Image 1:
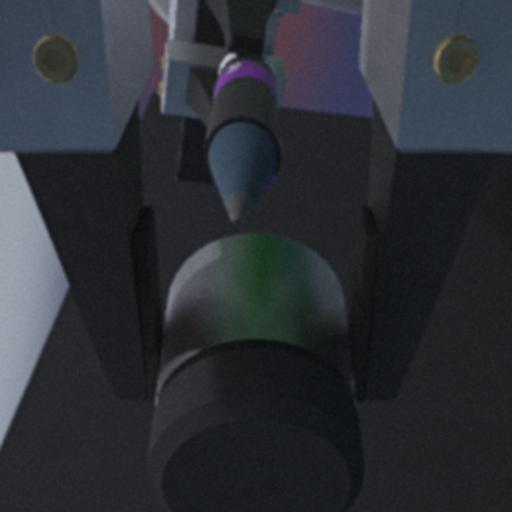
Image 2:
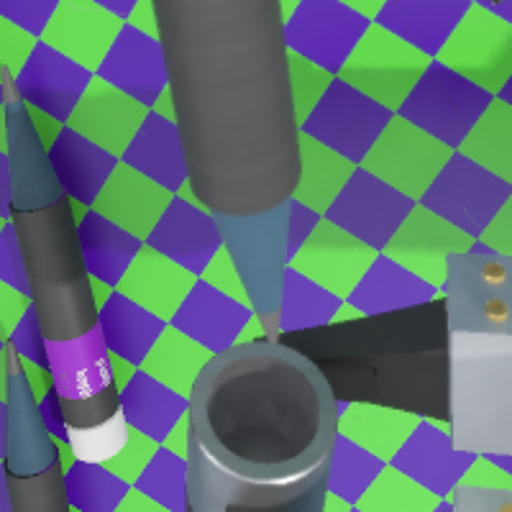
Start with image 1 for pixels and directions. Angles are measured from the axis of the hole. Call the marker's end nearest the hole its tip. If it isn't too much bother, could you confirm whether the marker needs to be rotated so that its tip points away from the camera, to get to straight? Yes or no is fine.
Yes
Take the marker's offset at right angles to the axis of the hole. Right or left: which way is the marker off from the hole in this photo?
It's off to the left.
